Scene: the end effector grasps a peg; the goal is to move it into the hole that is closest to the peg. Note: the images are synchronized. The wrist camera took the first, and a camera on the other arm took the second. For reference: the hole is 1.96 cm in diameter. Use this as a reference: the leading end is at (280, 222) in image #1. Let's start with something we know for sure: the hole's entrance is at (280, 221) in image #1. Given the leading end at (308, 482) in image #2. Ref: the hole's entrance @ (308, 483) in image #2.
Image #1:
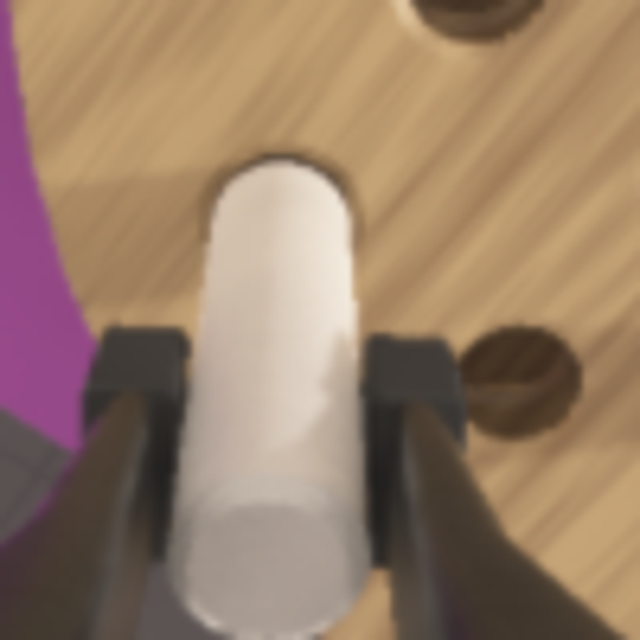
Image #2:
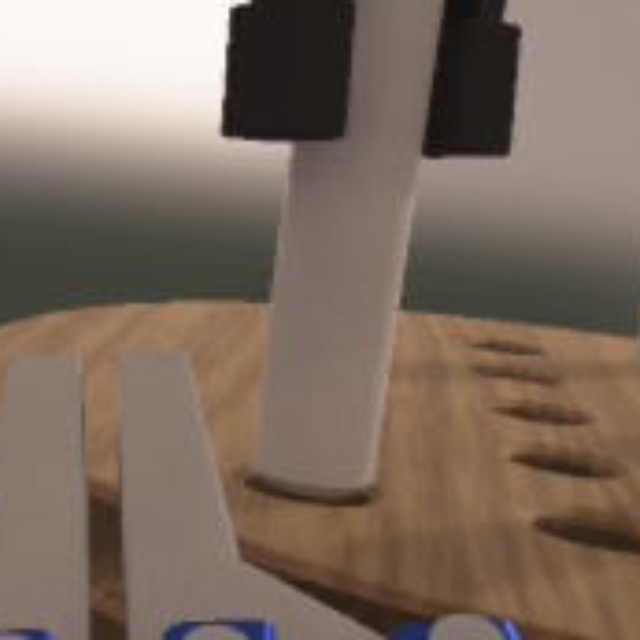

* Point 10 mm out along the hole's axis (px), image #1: (279, 249)
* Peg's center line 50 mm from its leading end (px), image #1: (274, 385)
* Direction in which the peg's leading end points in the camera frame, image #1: [0.03, -0.42, 0.91]
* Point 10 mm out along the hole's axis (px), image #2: (317, 420)
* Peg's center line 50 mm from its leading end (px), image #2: (354, 157)
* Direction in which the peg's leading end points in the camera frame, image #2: [-0.11, 0.98, 0.18]
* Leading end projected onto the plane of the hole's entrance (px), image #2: (308, 483)
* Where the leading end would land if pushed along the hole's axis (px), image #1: (280, 222)
